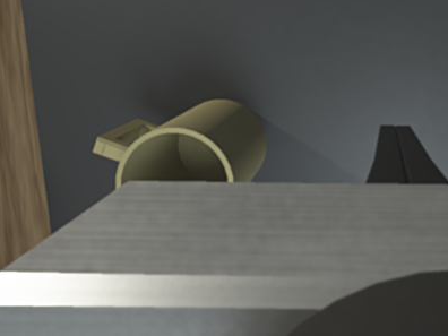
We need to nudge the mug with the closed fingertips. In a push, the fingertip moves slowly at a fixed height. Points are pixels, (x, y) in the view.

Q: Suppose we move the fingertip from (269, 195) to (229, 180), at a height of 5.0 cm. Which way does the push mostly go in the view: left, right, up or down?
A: left

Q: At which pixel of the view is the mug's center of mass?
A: (198, 156)

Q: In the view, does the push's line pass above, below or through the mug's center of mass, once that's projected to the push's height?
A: Through it

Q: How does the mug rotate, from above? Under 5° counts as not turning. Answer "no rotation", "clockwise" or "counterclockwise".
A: no rotation
